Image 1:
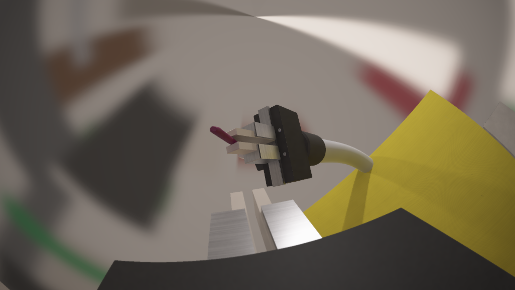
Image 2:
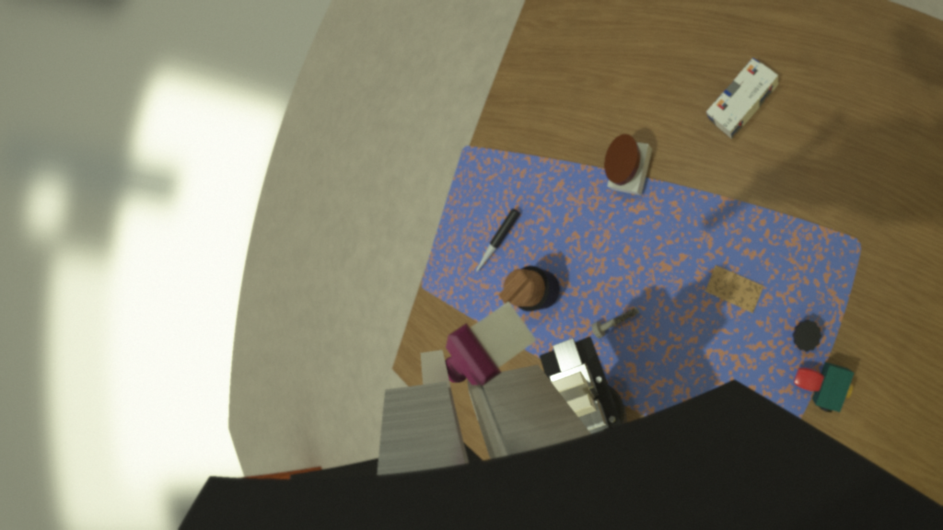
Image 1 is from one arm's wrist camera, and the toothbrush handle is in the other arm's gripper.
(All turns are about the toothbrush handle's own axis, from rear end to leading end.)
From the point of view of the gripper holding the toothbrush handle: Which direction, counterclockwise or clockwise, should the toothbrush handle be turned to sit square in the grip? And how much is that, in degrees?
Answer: clockwise, 25 degrees
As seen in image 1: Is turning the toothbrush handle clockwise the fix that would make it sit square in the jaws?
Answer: no
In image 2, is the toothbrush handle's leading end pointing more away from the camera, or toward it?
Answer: away
